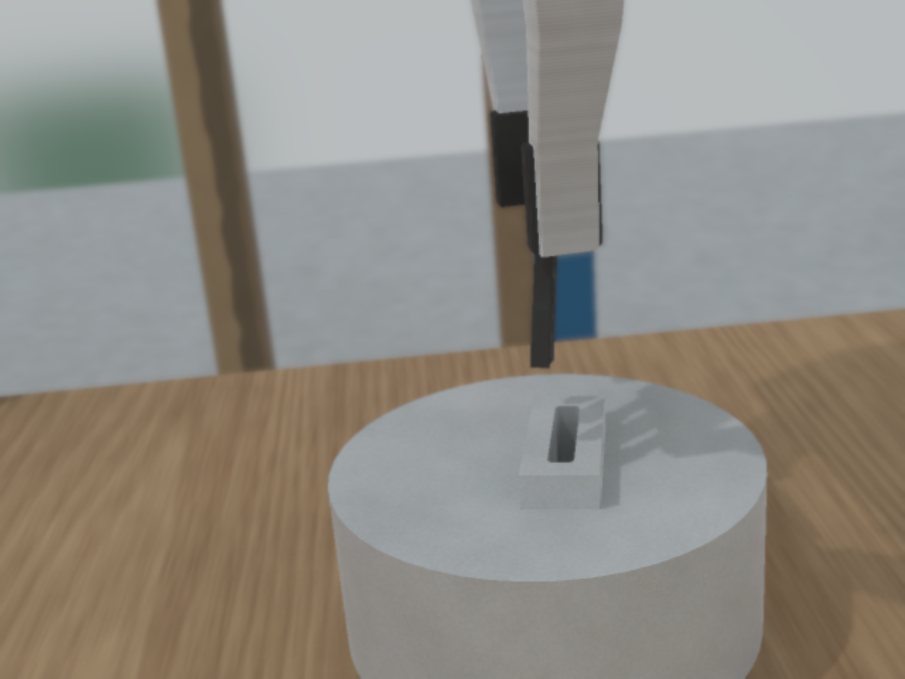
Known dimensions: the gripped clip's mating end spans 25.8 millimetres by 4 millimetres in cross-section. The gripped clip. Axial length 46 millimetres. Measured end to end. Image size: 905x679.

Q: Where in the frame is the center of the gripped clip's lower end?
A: (542, 364)
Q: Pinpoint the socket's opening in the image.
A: (564, 432)
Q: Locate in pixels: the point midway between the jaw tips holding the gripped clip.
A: (545, 222)
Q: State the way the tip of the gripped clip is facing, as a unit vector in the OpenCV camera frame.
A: [-0.03, 1.00, 0.06]
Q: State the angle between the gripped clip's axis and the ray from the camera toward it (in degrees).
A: 86
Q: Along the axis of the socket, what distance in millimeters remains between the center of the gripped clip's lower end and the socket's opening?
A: 15.0 mm
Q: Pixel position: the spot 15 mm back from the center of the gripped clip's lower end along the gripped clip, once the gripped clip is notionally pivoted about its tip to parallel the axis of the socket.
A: (538, 297)
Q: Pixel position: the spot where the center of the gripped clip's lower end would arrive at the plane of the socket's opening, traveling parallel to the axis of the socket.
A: (545, 427)
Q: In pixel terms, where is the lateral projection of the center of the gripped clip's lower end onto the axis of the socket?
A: (561, 368)
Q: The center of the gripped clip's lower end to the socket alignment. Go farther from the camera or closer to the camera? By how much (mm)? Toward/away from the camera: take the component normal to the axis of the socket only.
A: 3.0 mm closer
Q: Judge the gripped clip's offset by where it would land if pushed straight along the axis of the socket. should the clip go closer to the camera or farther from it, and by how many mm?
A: closer to the camera, 3.0 mm
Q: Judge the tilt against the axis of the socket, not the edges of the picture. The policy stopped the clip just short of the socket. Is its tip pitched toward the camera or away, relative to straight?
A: Its tip is pitched toward the camera.
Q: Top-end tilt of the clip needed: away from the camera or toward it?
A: The top end needs tilting 19° toward the camera.
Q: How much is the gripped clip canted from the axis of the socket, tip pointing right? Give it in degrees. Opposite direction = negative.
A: -5
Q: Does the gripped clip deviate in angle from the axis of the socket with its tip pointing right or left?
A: Left
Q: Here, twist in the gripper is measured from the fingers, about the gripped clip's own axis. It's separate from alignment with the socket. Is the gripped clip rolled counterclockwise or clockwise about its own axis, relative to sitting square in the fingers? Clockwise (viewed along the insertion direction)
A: Clockwise
